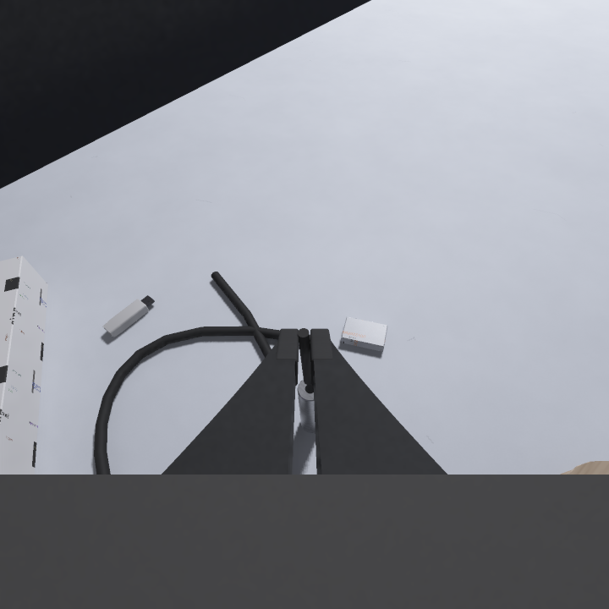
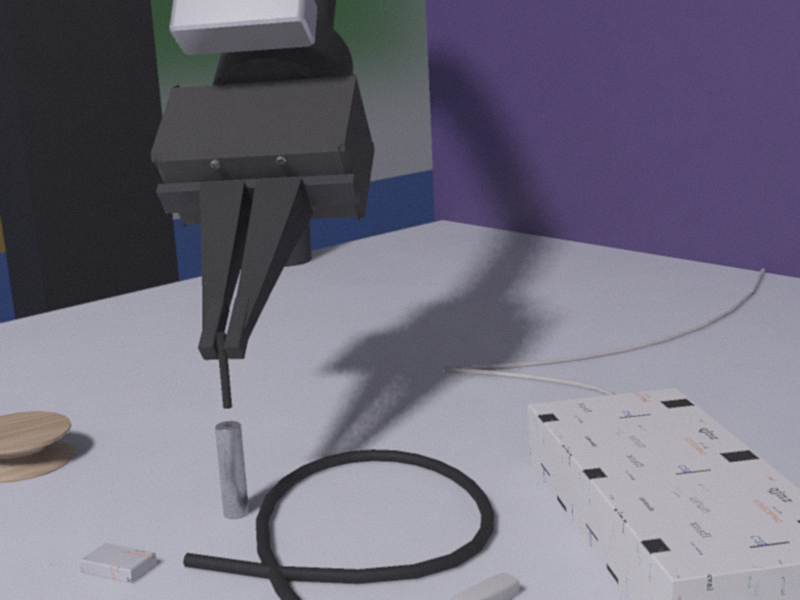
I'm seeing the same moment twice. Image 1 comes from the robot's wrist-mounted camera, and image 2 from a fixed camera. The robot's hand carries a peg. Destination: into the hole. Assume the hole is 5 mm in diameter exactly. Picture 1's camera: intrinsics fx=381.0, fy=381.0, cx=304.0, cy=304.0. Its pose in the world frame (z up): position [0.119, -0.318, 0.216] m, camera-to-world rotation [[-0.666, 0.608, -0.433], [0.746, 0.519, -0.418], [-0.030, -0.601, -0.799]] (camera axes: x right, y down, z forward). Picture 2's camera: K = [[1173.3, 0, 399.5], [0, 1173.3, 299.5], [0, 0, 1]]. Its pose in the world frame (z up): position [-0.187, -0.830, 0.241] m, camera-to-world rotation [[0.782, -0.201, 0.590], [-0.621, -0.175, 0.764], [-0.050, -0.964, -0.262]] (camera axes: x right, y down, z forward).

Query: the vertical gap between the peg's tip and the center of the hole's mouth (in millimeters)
9 mm
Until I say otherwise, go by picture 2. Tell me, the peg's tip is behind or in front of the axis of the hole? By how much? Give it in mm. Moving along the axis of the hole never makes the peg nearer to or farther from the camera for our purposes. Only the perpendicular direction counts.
0 mm
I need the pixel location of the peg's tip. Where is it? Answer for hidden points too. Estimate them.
[227, 407]
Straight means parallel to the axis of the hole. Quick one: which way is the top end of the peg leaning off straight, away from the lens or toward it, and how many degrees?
Toward the lens, 4.5°
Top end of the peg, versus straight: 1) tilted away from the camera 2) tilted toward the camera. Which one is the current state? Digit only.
2
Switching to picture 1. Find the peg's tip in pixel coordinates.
[308, 380]
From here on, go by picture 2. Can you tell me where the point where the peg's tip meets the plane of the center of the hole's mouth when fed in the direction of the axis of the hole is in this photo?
[229, 425]
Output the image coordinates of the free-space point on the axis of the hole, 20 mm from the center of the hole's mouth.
[224, 384]
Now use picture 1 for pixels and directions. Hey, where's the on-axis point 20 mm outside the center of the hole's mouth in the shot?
[309, 369]
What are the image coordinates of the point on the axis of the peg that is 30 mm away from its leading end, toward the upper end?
[304, 342]
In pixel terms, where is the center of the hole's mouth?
[310, 388]
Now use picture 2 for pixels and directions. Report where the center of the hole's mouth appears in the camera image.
[227, 425]
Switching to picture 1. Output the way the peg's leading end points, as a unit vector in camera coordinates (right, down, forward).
[0.06, 0.66, 0.75]
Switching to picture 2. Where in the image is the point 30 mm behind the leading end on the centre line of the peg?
[222, 347]
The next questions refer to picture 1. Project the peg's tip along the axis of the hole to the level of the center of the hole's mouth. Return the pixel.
[308, 388]
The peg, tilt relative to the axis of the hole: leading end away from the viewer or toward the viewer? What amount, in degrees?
toward, 4.2 degrees
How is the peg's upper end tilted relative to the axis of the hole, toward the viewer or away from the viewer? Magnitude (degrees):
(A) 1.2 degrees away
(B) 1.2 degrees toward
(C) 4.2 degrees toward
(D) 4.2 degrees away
D
